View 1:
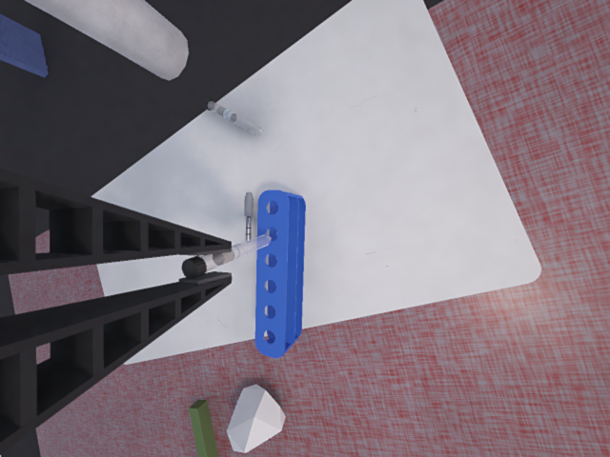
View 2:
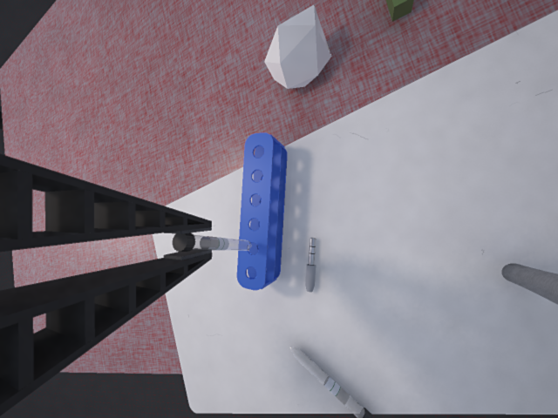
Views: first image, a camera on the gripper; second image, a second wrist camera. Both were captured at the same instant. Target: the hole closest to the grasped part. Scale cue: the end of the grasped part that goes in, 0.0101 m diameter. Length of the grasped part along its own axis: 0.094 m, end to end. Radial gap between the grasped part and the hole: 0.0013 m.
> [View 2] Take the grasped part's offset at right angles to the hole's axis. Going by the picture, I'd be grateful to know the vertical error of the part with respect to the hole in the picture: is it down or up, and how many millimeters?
Up, 3.6 mm
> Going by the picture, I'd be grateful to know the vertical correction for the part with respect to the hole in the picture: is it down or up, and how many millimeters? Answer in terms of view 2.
Down, 3.6 mm
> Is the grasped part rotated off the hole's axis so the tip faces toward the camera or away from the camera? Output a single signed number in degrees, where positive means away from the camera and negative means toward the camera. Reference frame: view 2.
2
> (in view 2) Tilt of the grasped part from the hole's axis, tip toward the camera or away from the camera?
away
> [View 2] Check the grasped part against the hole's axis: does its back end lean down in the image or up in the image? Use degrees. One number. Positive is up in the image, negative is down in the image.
7
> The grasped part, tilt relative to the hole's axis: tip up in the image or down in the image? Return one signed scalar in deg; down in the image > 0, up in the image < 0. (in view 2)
7
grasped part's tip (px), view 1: [269, 238]
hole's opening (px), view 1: [271, 234]
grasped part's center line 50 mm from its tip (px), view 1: [236, 251]
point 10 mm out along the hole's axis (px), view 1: [265, 234]
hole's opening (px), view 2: [252, 248]
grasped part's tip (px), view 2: [250, 245]
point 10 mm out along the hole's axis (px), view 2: [247, 249]
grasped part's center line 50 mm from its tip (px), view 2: [221, 243]
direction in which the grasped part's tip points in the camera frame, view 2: [0.39, 0.16, 0.90]
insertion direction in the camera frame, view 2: [0.40, 0.03, 0.91]
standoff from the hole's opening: 3.5 mm
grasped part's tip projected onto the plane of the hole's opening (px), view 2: [252, 245]
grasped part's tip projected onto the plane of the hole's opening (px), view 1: [271, 238]
